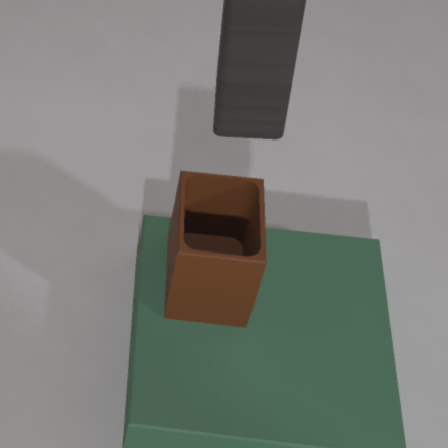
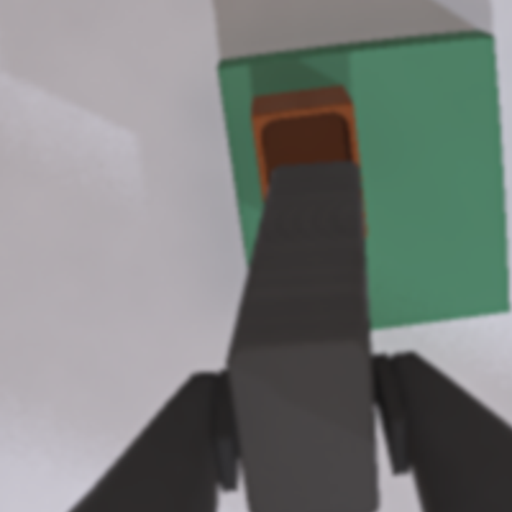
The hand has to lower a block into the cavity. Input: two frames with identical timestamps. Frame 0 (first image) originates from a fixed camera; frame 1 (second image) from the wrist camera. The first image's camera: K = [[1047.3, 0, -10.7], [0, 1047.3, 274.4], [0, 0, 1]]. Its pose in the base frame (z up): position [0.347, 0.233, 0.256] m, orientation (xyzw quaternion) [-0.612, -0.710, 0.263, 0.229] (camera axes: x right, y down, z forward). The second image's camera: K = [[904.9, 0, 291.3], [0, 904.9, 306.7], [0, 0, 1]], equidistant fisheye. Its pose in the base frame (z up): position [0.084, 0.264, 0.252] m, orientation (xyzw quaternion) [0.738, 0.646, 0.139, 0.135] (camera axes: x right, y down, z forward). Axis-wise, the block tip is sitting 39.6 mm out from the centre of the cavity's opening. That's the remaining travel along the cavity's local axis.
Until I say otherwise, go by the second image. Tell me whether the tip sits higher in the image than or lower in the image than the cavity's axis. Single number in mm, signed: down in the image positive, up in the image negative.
-0.1
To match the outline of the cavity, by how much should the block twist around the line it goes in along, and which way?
Anticlockwise, 2°.
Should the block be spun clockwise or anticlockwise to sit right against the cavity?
anticlockwise
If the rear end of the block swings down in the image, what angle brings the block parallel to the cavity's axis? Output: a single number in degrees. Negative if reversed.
-3
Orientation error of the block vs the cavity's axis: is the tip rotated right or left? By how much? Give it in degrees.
5° right
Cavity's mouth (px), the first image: (222, 214)
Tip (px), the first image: (248, 103)
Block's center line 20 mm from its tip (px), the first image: (257, 39)
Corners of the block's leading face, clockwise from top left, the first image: (218, 69), (282, 71), (281, 140), (213, 136)
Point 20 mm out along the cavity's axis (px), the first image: (235, 161)
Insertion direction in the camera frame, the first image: [0.00, 0.65, 0.76]
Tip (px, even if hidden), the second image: (320, 226)
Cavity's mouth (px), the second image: (310, 177)
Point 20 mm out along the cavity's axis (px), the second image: (315, 200)
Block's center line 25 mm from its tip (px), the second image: (317, 279)
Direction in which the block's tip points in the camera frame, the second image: [0.05, -0.43, 0.90]
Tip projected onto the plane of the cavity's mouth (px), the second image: (310, 176)
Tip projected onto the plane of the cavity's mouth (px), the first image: (221, 213)
